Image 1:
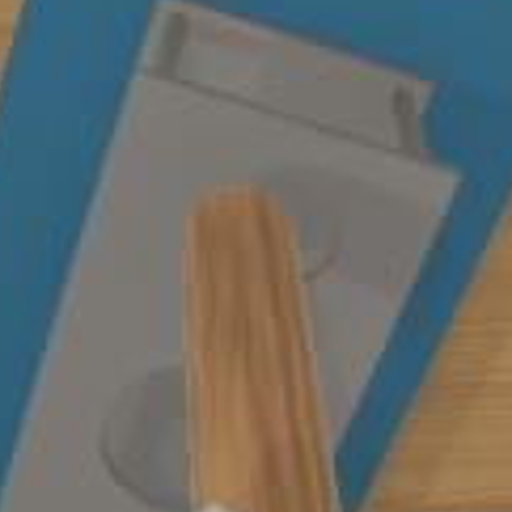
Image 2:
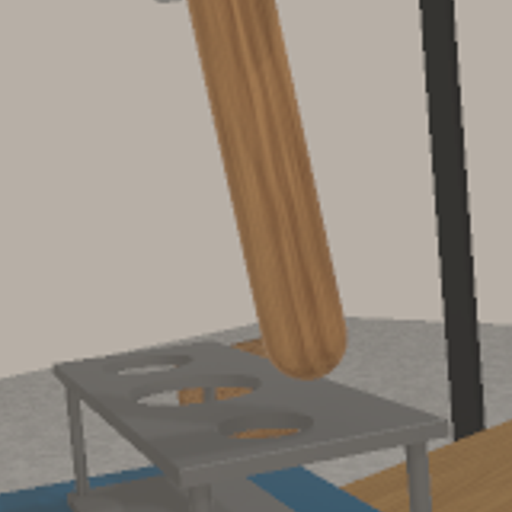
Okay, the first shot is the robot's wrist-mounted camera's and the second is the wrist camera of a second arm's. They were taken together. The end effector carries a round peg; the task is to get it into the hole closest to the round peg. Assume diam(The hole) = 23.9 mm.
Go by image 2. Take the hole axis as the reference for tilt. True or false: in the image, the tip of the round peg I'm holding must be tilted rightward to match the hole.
False
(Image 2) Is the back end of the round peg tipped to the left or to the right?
left
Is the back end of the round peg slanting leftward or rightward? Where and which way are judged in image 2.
It slants leftward.
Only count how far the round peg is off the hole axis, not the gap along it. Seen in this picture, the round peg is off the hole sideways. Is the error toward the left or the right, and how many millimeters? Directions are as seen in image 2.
Toward the right, 12.6 mm
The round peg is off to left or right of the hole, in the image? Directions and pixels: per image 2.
Right
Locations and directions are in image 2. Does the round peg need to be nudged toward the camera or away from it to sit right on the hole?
Away from it
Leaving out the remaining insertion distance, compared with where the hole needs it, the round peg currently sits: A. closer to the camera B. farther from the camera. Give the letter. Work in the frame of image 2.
A
